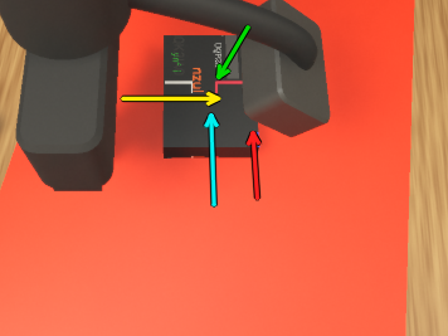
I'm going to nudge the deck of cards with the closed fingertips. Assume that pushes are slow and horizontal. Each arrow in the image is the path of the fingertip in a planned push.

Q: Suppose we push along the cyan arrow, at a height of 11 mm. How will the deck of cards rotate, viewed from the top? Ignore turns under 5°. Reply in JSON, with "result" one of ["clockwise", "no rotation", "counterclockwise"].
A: {"result": "no rotation"}

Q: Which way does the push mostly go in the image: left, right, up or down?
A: up
